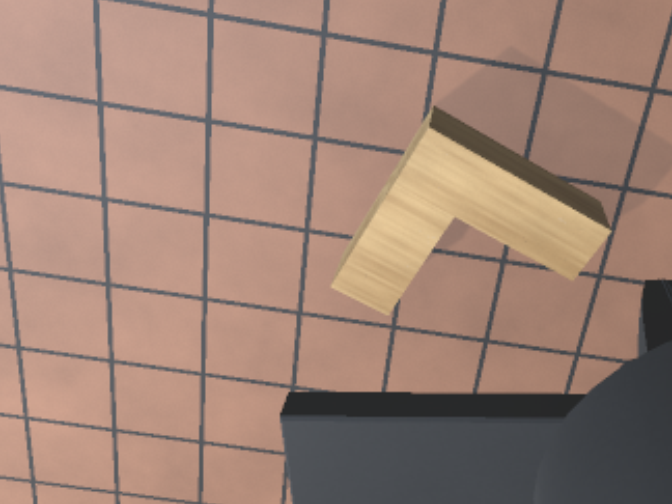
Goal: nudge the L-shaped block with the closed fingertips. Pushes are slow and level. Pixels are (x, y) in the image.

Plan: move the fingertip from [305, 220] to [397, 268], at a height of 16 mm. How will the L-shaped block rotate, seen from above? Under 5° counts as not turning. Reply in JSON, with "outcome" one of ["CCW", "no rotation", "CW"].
{"outcome": "CCW"}
